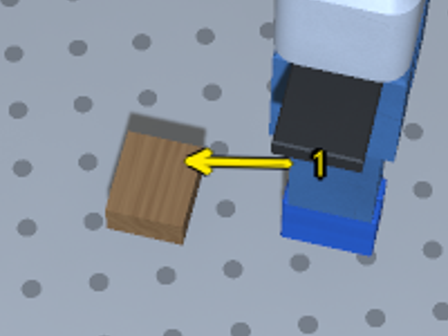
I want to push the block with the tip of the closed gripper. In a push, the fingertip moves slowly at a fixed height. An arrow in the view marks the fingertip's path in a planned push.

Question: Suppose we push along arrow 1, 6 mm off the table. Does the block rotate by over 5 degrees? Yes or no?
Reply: Yes

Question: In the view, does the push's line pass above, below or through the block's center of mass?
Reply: Above it

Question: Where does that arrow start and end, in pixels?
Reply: From (287, 163) to (189, 161)
